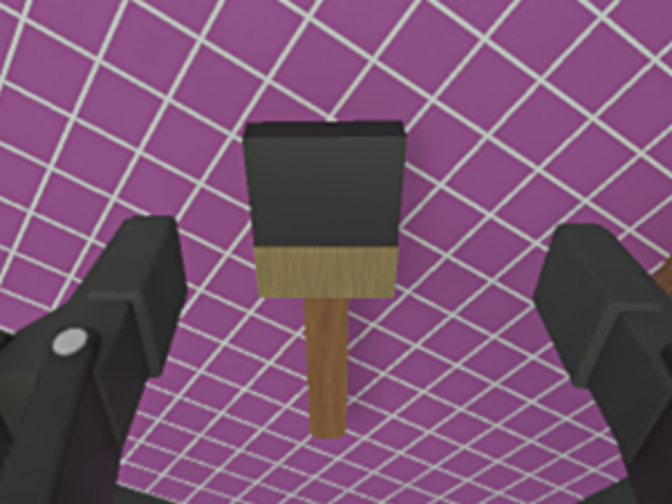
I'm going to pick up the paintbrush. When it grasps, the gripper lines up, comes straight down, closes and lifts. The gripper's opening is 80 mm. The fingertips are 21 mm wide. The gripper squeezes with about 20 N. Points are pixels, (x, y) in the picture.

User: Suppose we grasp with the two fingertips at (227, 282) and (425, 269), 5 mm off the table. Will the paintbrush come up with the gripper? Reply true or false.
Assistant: true
